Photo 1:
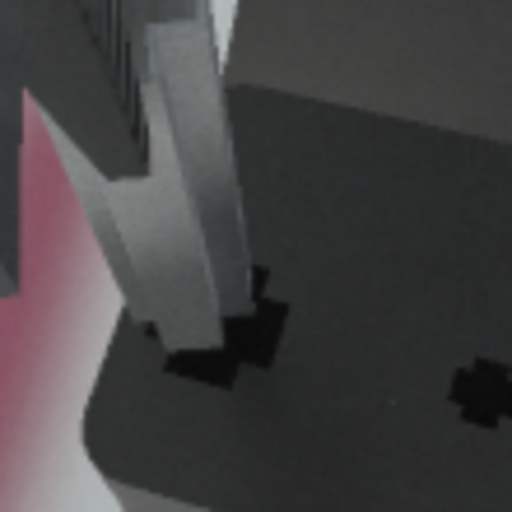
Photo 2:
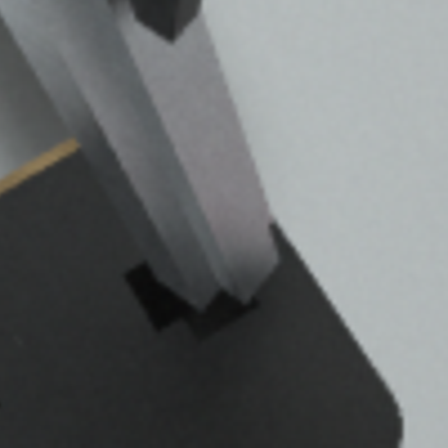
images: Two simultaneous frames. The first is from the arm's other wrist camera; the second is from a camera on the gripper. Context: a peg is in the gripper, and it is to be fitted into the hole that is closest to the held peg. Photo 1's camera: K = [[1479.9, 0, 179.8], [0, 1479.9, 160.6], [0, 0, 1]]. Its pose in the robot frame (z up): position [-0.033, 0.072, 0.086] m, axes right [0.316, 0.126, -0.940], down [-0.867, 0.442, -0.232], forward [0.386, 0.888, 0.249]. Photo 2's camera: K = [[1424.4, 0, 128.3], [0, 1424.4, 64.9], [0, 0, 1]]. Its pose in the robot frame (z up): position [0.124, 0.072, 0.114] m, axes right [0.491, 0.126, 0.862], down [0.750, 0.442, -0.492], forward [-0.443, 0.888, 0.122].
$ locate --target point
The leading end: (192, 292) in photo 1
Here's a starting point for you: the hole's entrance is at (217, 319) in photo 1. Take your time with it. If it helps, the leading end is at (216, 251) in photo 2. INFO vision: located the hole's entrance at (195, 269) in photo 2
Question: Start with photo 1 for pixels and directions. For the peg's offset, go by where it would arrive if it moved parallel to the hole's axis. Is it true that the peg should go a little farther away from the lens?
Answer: No

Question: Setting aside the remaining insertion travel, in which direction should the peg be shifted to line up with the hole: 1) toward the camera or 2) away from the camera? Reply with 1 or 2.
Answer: 1

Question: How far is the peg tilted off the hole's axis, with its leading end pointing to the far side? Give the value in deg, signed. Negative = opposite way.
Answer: 5.4

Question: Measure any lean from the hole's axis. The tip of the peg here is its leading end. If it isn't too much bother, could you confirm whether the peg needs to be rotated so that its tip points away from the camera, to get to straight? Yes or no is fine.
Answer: No

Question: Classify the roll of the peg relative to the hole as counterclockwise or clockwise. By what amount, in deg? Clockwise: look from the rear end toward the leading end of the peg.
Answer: 20.9 degrees counterclockwise

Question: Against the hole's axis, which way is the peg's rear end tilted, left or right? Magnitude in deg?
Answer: 0.7 degrees right

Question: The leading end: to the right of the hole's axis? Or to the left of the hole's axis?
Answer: Left

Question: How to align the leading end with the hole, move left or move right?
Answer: Right
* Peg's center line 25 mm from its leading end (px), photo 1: (179, 247)
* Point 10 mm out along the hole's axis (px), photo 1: (211, 299)
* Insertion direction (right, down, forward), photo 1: [0.13, 0.44, 0.89]
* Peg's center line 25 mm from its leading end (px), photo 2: (191, 196)
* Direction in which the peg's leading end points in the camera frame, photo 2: [0.21, 0.46, 0.86]
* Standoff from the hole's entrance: 7.0 mm
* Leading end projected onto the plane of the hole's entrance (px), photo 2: (219, 264)
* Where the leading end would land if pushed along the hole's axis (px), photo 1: (197, 306)

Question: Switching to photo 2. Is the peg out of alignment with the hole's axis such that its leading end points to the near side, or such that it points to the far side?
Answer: Near side

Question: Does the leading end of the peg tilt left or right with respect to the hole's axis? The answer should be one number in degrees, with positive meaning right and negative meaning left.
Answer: 4.7

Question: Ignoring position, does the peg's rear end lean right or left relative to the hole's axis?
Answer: Left
